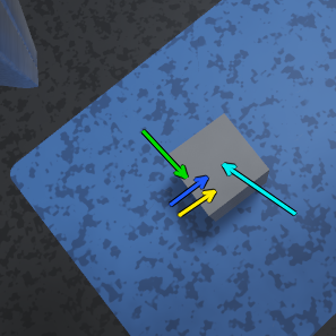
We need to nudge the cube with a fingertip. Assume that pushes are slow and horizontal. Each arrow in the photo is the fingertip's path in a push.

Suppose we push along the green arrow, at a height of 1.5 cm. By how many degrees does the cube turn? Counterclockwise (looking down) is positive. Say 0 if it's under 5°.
34
